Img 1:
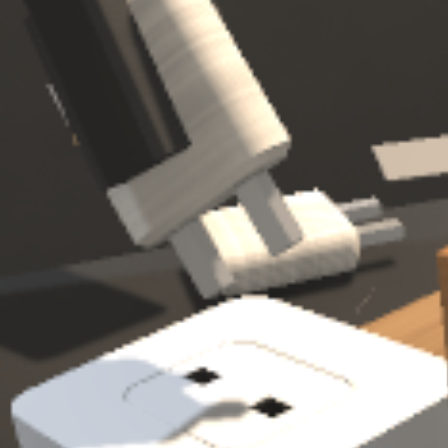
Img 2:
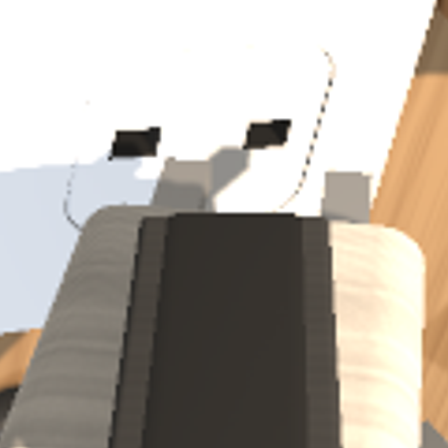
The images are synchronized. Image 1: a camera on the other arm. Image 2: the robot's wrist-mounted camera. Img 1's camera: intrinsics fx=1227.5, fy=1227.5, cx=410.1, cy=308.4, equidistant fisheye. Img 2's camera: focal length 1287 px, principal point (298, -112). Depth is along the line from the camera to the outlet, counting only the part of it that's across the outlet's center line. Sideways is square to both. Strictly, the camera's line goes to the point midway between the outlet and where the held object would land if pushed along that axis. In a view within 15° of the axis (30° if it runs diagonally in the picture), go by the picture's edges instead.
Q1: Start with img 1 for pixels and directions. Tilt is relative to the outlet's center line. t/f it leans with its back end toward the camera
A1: false
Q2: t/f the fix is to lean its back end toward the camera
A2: true
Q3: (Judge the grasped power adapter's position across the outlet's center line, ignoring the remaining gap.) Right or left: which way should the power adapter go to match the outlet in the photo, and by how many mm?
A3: Left, 7.3 mm
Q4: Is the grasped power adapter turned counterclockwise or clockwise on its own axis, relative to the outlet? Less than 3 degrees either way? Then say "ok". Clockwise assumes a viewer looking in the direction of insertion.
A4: Counterclockwise
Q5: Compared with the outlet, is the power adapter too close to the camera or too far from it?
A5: Too far
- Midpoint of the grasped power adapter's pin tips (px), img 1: (254, 270)
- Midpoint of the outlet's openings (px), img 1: (235, 391)
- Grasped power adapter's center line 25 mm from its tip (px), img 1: (189, 158)
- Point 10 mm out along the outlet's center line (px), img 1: (227, 344)
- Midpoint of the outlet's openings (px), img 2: (203, 138)
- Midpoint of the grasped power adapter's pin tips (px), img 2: (268, 174)
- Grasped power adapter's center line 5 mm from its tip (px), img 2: (263, 198)
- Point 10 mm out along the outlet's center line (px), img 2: (228, 178)
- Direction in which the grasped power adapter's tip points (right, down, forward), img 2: [0.11, -0.43, 0.90]
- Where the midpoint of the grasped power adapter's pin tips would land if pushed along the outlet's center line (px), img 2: (211, 86)
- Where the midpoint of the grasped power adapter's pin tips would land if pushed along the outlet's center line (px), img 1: (270, 371)
